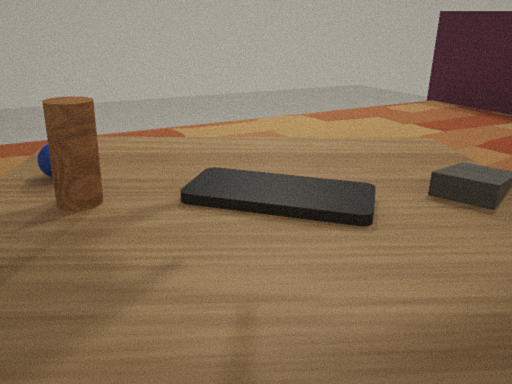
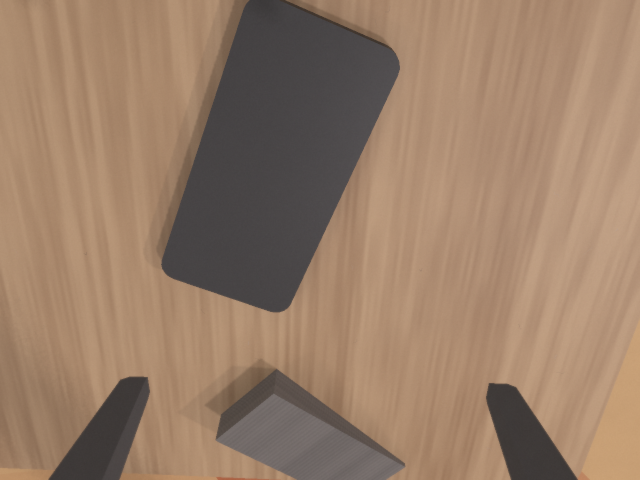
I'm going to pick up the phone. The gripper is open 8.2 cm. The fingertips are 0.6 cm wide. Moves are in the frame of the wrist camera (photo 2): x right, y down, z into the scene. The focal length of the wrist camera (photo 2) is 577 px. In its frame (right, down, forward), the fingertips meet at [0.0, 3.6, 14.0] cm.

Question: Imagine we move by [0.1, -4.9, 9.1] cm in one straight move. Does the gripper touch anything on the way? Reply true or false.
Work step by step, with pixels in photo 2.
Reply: Path of the gripper's tip: [318, 387] to [321, 206]
Height above the table: 15.4 cm to 5.0 cm
Nothing is in the way.
Answer: false
